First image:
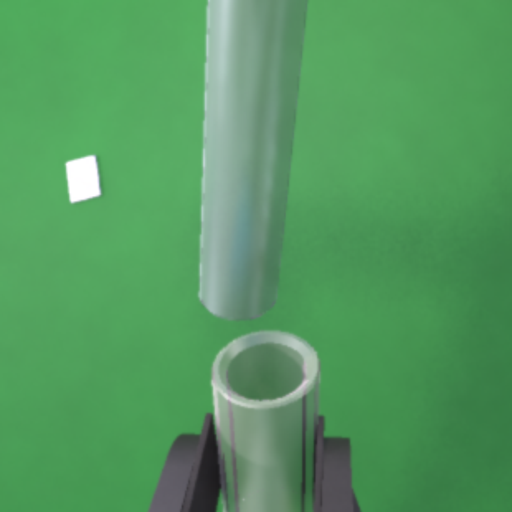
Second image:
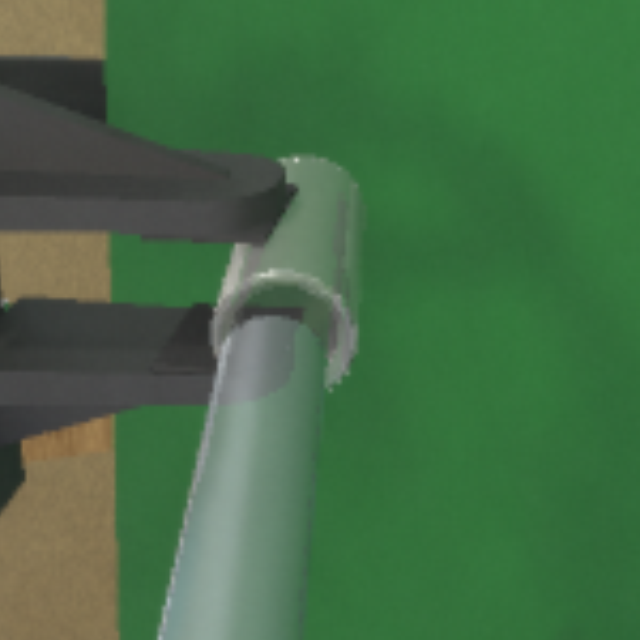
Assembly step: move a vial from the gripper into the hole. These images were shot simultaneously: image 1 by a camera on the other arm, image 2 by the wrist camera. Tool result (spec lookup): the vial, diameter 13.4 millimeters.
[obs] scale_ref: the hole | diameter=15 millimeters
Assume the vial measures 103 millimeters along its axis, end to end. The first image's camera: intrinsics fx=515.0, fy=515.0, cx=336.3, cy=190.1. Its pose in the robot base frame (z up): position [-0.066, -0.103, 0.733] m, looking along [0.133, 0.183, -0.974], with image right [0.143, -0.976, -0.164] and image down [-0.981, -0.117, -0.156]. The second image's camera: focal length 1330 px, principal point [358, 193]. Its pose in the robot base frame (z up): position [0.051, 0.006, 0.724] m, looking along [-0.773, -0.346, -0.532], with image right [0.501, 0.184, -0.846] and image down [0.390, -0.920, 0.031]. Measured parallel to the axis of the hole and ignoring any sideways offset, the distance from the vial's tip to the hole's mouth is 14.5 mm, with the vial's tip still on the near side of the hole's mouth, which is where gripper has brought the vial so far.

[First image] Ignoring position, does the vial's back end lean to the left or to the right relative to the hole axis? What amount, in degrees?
right, 5.5°
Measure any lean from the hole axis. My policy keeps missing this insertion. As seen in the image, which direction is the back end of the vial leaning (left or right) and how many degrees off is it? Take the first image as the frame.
Right, 5.5 degrees
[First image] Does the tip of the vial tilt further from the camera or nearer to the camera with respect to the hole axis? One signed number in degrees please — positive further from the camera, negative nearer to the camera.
1.2
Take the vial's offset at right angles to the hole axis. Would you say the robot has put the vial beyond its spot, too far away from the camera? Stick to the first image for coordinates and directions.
Yes
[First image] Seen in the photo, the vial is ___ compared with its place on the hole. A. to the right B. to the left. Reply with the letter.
B
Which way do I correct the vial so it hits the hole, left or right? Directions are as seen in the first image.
right
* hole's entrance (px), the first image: [266, 364]
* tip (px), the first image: [238, 298]
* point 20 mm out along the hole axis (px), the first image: [264, 273]
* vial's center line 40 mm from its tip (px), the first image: [253, 71]
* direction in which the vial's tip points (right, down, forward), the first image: [-0.13, 0.90, 0.41]
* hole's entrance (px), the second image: [283, 339]
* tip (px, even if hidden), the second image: [274, 358]
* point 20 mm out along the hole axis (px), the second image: [271, 412]
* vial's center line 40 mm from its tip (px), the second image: [240, 581]
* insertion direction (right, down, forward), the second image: [0.03, -0.35, 0.94]
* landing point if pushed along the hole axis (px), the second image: [283, 308]
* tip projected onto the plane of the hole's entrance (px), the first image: [241, 362]
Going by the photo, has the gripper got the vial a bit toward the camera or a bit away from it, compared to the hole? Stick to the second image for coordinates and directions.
A bit toward the camera, 4.6 mm.
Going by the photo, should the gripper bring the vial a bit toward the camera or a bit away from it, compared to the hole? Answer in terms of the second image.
A bit away from the camera, 4.6 mm.
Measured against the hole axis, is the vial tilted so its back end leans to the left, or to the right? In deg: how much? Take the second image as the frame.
right, 0.9°
